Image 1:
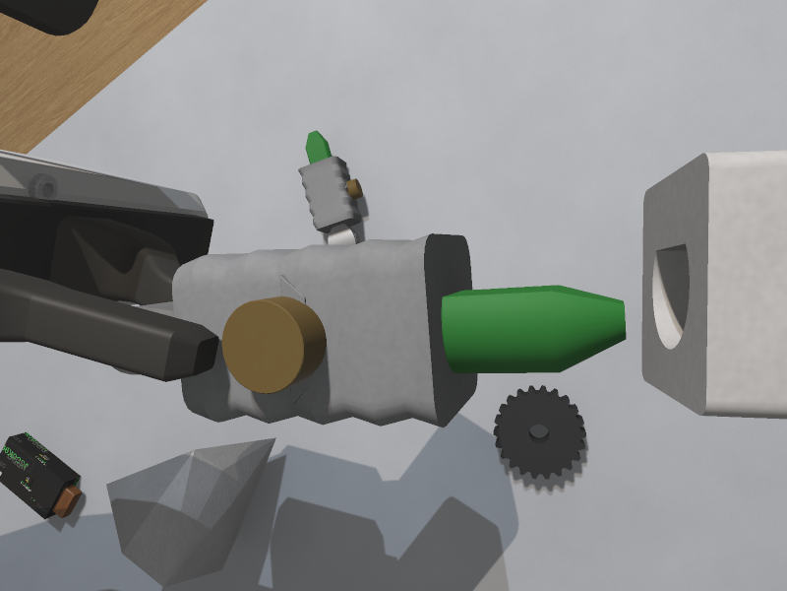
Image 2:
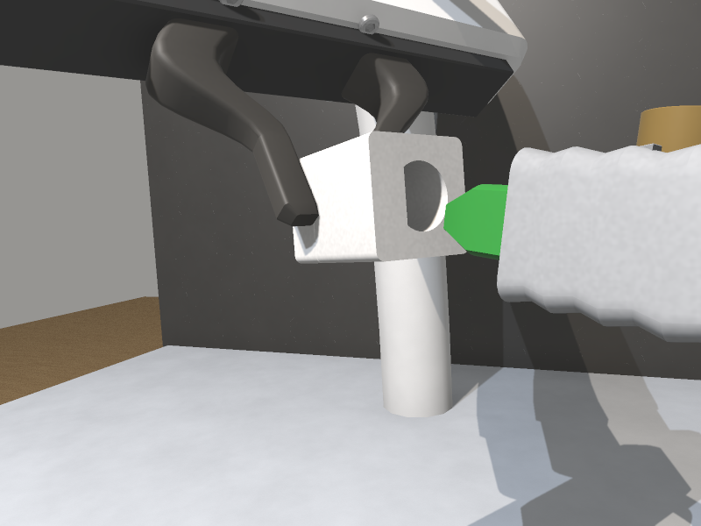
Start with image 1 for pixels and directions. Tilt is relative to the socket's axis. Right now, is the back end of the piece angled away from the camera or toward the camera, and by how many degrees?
Away from the camera, 10 degrees

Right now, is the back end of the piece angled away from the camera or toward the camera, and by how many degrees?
Away from the camera, 10 degrees

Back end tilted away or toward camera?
away

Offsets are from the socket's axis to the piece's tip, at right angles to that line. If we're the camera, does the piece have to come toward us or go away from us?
toward us

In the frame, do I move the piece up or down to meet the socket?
up

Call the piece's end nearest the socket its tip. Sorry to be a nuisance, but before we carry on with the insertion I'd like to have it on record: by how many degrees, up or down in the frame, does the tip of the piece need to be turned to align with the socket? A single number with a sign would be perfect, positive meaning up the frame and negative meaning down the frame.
-3°

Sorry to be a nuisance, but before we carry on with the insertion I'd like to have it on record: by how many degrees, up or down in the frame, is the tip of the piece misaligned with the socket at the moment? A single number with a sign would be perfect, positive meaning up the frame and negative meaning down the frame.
+3°
